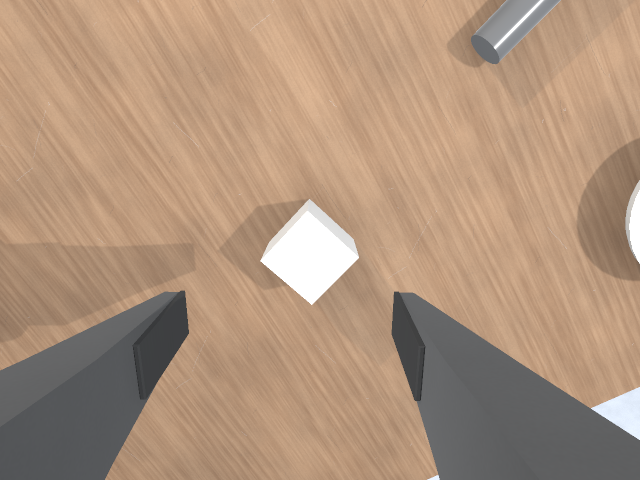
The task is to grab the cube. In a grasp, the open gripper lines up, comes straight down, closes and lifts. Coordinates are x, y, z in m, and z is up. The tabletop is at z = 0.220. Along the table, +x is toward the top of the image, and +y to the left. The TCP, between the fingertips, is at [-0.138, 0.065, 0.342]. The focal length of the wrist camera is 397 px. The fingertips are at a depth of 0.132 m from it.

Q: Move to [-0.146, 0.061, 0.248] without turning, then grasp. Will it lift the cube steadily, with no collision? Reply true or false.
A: true

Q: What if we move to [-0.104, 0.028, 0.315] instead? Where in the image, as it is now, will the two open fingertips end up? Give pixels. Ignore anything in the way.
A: [301, 198] and [482, 198]

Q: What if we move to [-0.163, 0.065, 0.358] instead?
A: [178, 409] and [397, 410]

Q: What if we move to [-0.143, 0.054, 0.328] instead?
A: [230, 308] and [415, 309]

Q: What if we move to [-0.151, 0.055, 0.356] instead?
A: [211, 369] and [432, 370]
